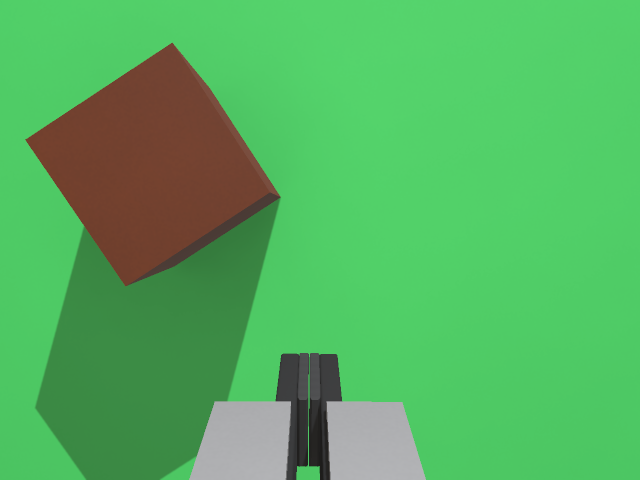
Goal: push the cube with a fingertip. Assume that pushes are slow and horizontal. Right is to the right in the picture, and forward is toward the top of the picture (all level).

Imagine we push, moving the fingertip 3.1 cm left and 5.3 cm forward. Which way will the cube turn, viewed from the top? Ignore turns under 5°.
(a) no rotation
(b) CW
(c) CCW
c

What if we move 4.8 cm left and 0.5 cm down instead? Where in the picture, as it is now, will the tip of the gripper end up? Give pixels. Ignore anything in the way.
(118, 377)

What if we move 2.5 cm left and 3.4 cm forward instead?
(202, 242)

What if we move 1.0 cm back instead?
(309, 421)
